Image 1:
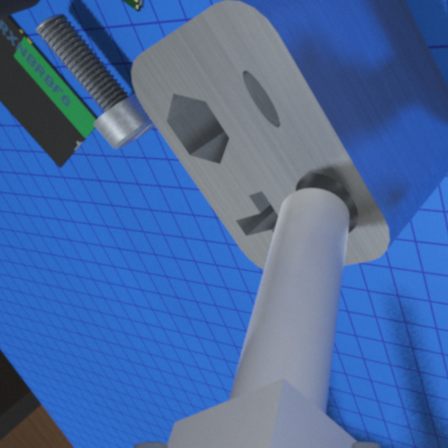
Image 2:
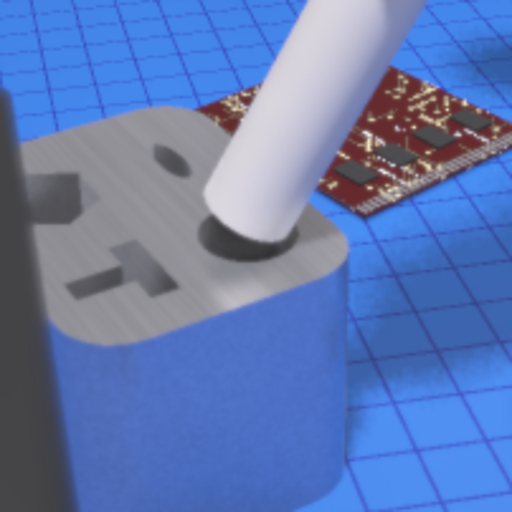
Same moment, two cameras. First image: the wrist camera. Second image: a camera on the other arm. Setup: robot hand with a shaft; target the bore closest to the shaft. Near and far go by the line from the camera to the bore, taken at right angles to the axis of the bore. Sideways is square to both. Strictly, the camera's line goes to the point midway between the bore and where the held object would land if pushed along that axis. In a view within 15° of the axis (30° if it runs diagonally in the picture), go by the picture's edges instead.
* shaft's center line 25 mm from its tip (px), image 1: (300,290)
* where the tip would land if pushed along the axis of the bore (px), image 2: (247,233)
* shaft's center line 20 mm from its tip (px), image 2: (297,121)
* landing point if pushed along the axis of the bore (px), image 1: (326,205)

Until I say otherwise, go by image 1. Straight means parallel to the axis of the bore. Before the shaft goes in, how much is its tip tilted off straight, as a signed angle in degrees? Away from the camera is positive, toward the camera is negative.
+17°

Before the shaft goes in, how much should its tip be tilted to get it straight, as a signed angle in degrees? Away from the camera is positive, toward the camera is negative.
-17°
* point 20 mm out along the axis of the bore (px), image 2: (245,136)
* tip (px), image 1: (315,216)
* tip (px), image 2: (247,209)
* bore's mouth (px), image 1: (326,205)
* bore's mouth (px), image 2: (247,233)

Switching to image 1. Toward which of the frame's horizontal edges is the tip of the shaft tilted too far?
Toward the top edge
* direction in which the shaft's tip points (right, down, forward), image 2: [-0.38, 0.79, 0.47]
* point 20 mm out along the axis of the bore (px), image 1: (277,253)

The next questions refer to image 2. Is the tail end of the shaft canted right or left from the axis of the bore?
right

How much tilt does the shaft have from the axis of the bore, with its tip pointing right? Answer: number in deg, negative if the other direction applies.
-26
